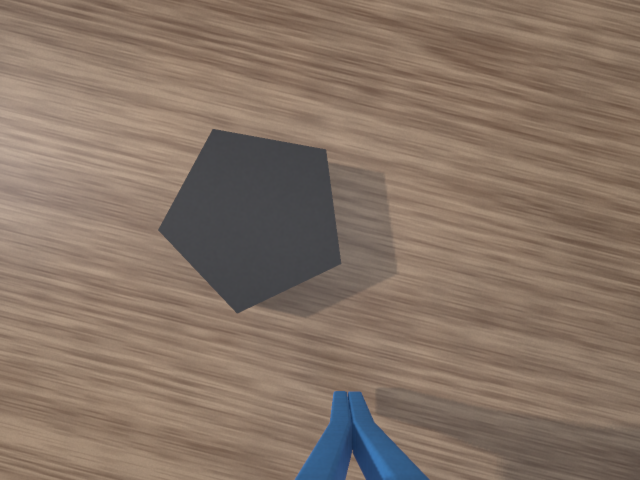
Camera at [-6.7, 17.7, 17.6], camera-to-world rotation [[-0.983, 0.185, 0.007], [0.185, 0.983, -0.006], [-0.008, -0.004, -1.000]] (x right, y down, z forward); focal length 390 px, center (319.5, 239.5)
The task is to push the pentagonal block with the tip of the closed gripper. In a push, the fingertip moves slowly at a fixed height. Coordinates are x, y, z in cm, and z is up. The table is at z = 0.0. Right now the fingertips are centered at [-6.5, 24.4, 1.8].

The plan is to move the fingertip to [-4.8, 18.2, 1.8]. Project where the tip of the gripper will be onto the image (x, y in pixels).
[278, 263]

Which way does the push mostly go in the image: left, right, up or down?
up

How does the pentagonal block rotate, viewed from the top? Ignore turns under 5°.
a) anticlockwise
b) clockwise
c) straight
c

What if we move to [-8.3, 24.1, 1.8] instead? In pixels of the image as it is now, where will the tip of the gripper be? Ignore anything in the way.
[389, 391]

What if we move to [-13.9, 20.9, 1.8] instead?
[511, 288]

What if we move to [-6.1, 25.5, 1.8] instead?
[342, 435]

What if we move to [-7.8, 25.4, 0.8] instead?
[380, 415]
